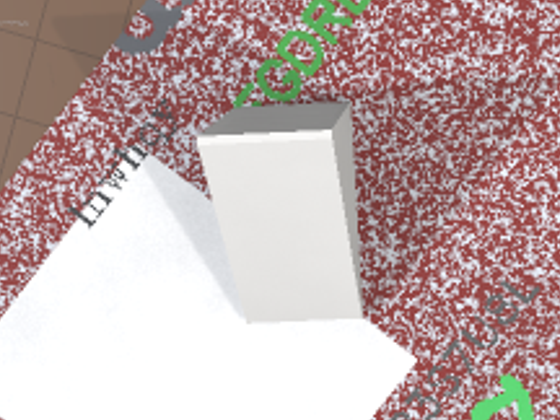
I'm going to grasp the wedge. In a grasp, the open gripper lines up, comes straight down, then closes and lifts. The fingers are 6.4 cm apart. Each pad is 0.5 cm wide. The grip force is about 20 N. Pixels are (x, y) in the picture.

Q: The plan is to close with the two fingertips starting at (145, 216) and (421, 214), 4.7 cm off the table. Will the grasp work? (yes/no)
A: no
